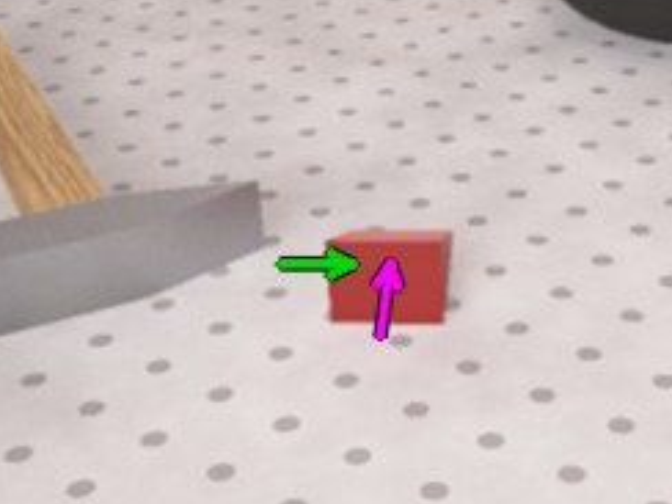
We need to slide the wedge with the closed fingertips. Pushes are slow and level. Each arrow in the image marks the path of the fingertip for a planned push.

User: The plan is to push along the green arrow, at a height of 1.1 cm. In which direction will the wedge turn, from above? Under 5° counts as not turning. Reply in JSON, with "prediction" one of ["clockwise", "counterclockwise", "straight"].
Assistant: {"prediction": "straight"}
